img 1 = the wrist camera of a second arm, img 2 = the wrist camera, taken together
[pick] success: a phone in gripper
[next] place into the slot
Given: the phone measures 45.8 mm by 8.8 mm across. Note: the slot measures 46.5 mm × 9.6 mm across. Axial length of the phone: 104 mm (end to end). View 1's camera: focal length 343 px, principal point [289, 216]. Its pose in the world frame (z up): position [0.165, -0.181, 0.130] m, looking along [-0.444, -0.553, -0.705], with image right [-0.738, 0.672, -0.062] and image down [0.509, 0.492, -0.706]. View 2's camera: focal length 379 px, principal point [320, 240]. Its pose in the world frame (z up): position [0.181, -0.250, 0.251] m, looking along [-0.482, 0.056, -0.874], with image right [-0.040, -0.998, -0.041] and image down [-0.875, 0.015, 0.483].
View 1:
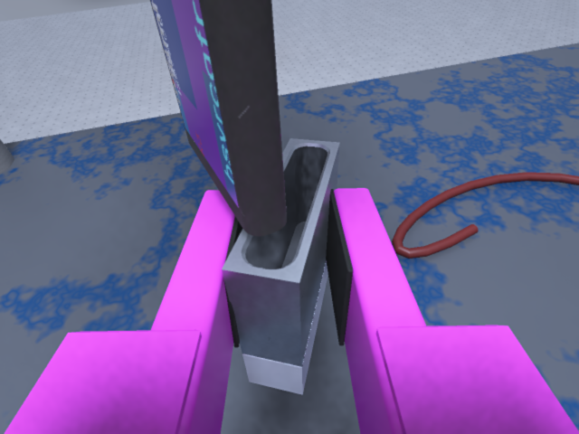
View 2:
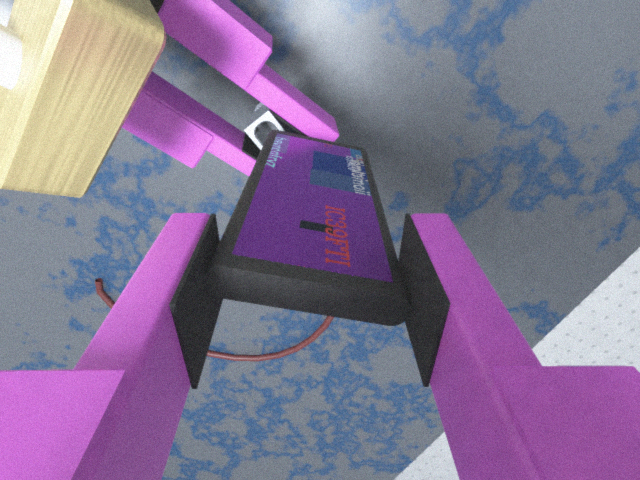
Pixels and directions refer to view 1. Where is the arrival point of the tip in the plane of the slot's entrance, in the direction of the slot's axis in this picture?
[232, 185]
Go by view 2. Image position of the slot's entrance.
[292, 164]
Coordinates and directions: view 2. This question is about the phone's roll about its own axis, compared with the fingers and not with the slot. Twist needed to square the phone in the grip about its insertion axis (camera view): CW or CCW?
CCW
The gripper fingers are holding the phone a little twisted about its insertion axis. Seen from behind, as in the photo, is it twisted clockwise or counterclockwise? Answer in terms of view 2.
Clockwise
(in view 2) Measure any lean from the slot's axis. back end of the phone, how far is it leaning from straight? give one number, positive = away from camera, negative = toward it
-2°
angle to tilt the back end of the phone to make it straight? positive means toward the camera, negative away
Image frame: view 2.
-2°
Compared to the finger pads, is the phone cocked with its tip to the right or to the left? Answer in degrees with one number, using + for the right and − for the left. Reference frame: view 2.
2
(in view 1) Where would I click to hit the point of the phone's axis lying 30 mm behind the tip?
[202, 32]
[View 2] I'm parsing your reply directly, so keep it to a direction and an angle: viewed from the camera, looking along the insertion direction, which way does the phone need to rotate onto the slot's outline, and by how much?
clockwise 42°
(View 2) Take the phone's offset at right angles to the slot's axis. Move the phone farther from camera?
Yes
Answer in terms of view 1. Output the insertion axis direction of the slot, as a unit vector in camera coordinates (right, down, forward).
[0.04, 0.77, 0.64]
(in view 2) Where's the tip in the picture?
[317, 148]
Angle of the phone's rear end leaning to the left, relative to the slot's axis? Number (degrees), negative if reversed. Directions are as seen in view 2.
1
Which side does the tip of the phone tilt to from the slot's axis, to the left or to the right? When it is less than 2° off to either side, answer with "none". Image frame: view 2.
none
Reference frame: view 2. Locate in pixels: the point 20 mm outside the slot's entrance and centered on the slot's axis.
[289, 182]
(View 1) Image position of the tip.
[230, 173]
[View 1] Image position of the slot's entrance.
[293, 191]
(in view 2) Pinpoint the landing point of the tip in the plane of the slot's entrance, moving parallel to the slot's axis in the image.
[317, 145]
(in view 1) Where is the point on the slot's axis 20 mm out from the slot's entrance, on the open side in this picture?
[290, 108]
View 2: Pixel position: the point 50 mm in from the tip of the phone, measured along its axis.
[315, 194]
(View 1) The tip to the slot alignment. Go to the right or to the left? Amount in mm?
Right, 14.2 mm
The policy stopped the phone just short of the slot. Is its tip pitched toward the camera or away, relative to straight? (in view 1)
Its tip is pitched away from the camera.
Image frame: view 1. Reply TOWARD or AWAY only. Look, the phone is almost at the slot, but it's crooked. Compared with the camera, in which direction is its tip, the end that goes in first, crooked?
AWAY
